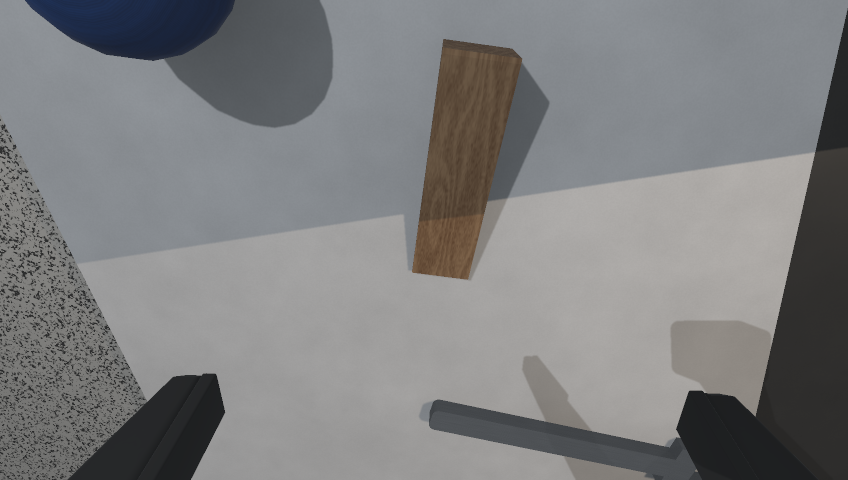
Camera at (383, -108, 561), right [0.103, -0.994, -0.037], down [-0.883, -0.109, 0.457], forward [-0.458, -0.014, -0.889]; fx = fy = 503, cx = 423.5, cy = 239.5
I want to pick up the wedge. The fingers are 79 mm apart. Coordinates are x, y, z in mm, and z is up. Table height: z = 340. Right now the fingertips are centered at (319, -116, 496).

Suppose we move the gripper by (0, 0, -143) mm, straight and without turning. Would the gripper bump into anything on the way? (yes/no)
no

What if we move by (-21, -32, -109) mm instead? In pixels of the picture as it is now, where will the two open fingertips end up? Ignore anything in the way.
(419, 236) and (626, 242)

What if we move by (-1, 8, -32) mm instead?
(240, 292) and (583, 302)
